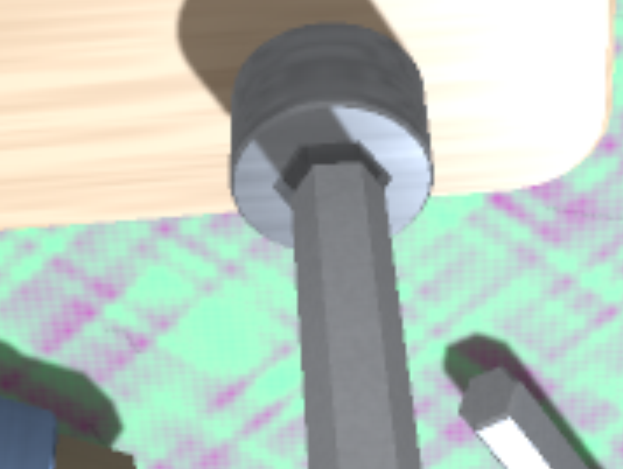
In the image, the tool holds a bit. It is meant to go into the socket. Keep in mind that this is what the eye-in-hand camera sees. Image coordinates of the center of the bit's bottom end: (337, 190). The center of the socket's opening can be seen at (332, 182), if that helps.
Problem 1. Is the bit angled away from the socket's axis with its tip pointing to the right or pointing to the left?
Left
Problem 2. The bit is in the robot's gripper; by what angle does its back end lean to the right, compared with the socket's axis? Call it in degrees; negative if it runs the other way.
2
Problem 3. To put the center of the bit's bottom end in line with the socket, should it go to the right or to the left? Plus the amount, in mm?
0 mm
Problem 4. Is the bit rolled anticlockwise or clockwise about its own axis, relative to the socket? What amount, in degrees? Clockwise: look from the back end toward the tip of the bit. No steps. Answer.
Clockwise, 2°
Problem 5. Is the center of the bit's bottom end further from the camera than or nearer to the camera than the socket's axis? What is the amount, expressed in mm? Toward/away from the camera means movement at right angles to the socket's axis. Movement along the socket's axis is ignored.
Further, 1 mm
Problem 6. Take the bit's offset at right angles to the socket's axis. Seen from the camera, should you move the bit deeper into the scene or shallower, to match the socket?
Shallower
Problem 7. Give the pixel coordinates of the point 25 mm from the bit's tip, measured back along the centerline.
(360, 426)
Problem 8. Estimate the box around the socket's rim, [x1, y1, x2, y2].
[285, 148, 379, 215]
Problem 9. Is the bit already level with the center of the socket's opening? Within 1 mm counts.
Yes
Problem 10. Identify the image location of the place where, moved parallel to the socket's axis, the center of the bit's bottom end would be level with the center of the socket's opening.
(337, 188)
